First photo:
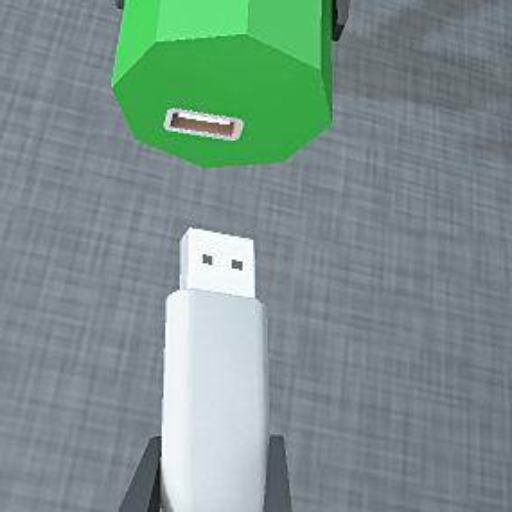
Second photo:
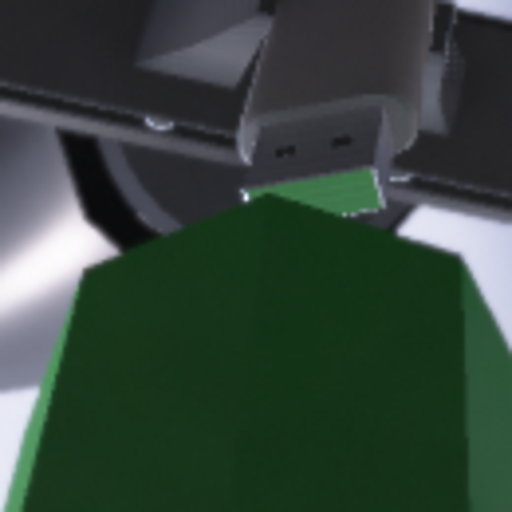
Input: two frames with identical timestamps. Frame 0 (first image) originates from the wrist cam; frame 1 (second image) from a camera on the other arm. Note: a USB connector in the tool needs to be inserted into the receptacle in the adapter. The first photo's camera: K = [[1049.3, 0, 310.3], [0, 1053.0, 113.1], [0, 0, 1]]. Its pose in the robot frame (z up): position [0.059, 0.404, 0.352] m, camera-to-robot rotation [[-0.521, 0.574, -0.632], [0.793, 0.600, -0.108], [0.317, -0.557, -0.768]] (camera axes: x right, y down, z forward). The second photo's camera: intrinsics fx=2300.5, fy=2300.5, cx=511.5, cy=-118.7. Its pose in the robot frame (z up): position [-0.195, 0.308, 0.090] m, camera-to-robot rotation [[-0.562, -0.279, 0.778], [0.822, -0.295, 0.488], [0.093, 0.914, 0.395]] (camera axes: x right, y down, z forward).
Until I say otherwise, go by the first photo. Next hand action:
Tilt the USB connector's rear end 4° left, pivoting on its leading end. Twist it 11° counterclockwise, as seen from its rear end. Shift the USB connector 4 mm left. Then guide it straight in.
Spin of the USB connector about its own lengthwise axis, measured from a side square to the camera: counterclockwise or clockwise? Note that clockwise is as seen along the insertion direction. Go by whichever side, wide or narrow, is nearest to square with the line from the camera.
clockwise
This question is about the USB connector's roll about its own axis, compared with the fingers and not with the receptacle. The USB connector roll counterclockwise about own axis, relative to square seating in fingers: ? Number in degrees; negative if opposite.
-27
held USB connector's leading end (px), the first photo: (217, 239)
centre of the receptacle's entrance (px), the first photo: (203, 124)
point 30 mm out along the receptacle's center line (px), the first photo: (190, 266)
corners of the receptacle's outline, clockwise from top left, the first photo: (173, 112), (238, 122), (233, 137), (169, 126)
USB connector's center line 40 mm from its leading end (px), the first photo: (216, 470)
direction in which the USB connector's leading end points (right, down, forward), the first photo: [-0.05, -0.80, 0.60]
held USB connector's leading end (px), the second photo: (313, 199)
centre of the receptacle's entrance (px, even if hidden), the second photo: (246, 352)
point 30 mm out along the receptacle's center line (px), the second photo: (269, 166)
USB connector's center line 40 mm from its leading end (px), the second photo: (354, 8)
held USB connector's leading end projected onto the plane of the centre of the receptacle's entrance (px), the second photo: (300, 353)
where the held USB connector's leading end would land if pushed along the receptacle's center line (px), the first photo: (226, 127)
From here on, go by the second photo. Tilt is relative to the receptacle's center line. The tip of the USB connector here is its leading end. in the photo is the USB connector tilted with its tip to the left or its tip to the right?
left
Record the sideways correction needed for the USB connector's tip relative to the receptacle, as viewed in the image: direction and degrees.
Right, 4°
